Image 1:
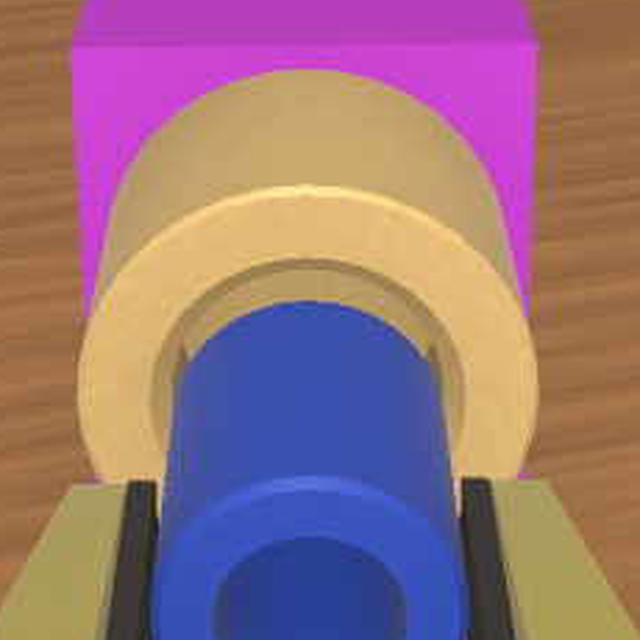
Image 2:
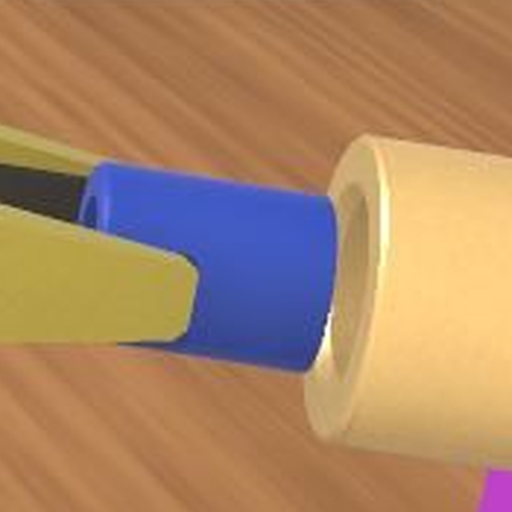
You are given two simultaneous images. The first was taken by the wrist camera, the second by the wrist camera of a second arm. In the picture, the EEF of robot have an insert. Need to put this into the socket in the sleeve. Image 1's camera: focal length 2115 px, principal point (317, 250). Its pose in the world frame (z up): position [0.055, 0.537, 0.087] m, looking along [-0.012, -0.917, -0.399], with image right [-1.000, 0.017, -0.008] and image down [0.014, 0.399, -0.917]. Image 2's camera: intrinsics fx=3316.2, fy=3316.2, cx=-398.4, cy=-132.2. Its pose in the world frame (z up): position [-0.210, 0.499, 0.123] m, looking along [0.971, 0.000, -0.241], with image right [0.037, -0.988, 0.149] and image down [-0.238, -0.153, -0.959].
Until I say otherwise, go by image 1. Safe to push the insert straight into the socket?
Yes. It's lined up and straight, so slide it straight in.
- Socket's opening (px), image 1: (308, 403)
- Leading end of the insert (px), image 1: (308, 424)
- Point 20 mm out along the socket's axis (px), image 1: (310, 600)
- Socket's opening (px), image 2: (340, 287)
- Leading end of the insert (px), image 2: (314, 284)
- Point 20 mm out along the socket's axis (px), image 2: (104, 249)
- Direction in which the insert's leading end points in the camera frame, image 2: [0.99, 0.16, -0.01]
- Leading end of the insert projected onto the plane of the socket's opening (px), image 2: (340, 288)
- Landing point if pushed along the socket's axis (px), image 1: (307, 405)
